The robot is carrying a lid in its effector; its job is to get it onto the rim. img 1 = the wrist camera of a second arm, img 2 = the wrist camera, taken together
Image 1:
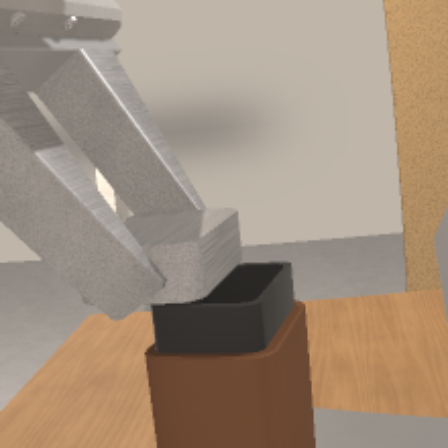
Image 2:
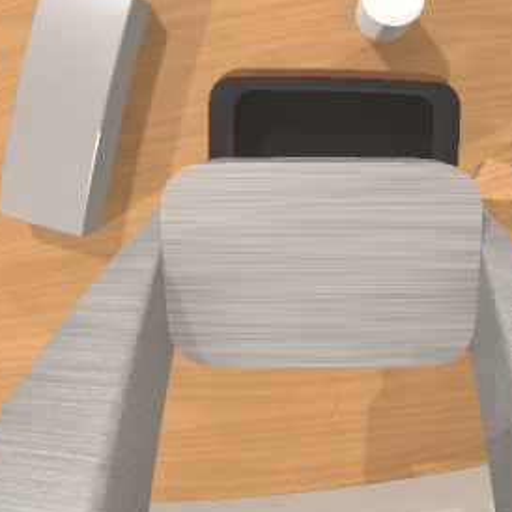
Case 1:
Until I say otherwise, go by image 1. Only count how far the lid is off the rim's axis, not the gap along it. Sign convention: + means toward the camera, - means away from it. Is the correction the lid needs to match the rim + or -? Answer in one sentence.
The correction is +.
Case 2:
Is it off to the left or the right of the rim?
left
